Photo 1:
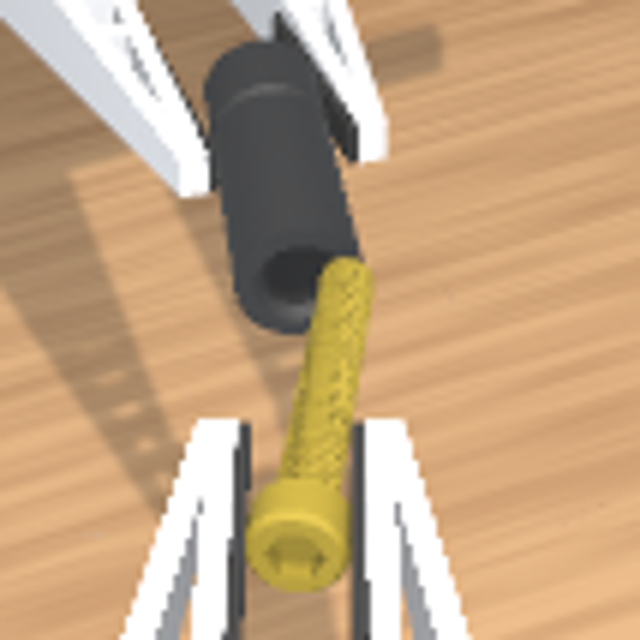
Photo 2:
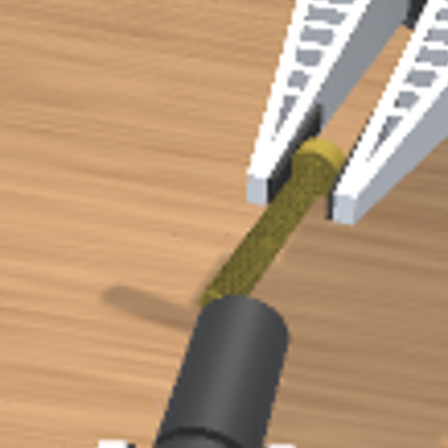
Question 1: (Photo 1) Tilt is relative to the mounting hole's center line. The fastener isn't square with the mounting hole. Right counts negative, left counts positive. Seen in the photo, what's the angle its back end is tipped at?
13.8°
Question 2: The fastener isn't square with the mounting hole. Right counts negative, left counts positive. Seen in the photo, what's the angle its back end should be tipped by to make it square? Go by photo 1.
-13.8°
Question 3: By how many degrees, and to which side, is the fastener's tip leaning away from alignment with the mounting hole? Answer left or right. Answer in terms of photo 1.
13.8 degrees, right
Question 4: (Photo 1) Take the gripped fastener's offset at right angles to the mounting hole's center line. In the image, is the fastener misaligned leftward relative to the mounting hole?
No
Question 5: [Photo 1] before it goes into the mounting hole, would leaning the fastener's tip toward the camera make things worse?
no
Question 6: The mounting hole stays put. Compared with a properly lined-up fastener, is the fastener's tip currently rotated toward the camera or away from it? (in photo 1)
The tip is rotated 6.7° away from the camera.
